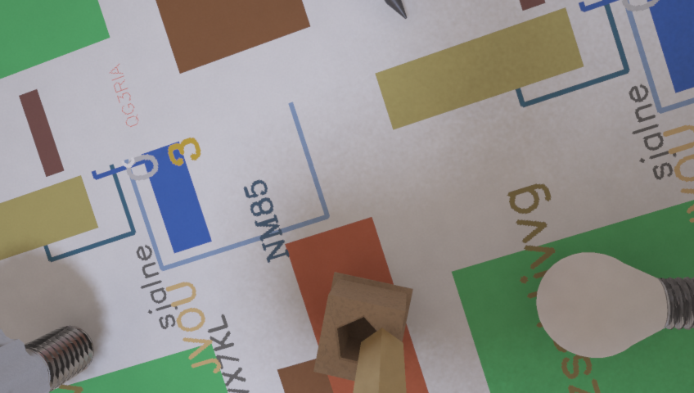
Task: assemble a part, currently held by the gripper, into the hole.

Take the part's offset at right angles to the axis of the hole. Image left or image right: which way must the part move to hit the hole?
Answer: Image left
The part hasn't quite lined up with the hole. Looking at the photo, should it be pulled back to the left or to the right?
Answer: It should be pulled back to the left.
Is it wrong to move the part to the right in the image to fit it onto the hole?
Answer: Yes
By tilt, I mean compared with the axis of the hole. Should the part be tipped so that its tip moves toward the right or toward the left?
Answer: Its tip should move toward the right.
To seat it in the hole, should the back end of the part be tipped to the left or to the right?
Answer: left
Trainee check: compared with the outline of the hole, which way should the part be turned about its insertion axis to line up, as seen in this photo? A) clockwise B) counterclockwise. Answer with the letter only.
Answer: A
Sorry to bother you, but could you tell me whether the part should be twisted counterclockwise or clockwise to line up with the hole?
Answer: Clockwise
